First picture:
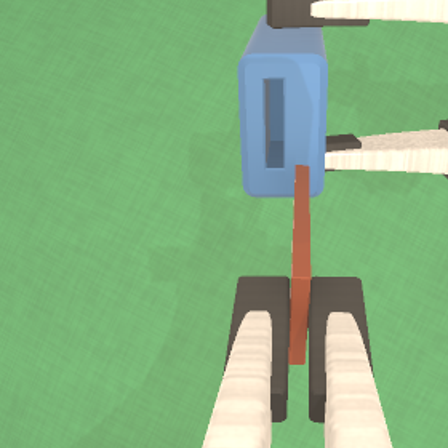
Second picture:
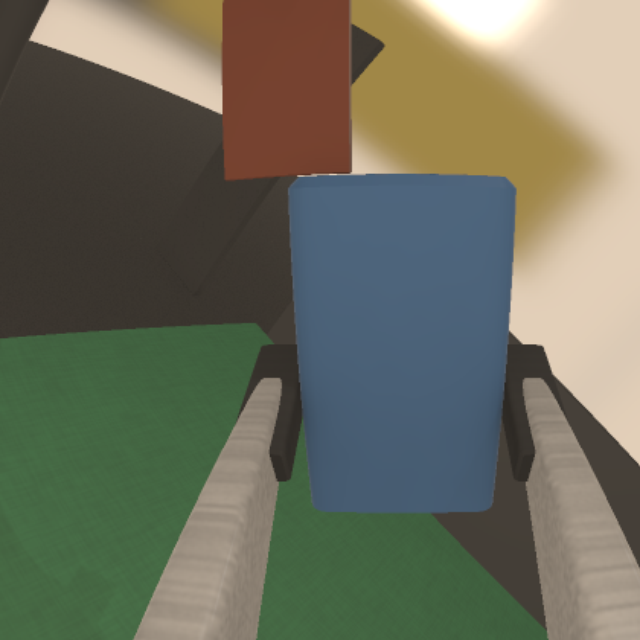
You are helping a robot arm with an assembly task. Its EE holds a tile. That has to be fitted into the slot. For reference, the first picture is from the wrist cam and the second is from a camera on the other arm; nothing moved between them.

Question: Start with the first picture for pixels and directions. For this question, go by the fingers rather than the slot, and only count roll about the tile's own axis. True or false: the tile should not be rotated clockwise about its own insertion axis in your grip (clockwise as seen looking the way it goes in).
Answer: True
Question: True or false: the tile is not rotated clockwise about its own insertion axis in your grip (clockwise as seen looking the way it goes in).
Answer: False
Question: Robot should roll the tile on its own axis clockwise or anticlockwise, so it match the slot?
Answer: anticlockwise
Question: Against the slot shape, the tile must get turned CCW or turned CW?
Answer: CCW
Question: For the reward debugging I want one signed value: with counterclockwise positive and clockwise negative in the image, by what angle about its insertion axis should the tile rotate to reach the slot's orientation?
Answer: 2°
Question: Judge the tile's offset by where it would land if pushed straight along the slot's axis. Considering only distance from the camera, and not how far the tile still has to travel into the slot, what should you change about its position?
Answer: Move it closer to the camera
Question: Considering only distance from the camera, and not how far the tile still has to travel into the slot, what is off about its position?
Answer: It is too far from the camera
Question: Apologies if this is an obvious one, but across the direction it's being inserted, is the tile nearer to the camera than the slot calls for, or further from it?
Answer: further
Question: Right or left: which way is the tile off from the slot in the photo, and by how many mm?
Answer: Right, 6.6 mm
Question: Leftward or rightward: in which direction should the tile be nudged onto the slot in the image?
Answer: Leftward
